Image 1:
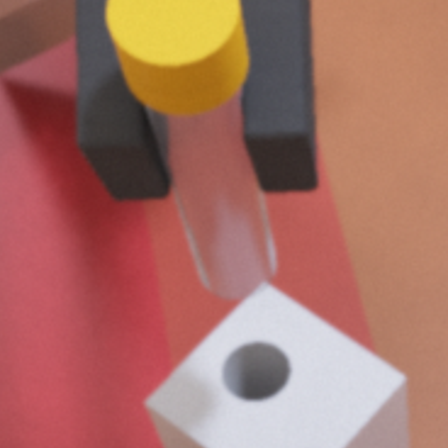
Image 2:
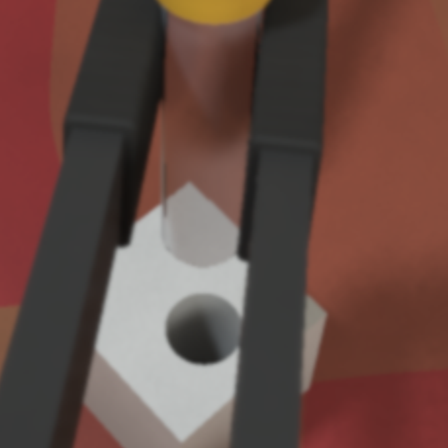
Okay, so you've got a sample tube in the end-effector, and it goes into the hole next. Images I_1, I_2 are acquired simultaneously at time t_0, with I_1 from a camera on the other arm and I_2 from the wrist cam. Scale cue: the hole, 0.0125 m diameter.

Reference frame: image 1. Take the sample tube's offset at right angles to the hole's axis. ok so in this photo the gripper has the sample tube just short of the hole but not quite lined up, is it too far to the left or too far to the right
too far to the right
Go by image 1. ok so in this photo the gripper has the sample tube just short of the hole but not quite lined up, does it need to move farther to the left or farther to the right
farther to the left
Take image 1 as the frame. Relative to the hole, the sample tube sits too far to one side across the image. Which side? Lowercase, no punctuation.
right
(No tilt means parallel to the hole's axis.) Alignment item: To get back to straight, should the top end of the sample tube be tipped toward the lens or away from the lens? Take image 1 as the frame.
The top end should be tipped 7° away from the lens.
